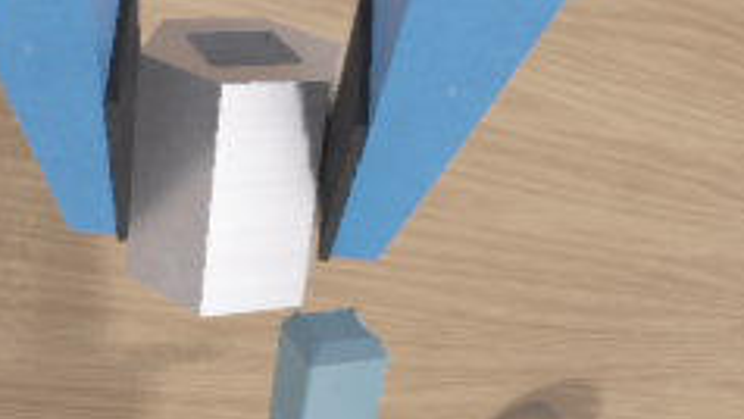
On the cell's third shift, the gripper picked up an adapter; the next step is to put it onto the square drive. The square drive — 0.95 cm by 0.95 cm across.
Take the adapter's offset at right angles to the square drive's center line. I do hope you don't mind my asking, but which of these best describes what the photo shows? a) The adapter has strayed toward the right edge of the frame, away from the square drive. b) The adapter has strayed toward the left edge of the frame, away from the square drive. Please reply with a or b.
b
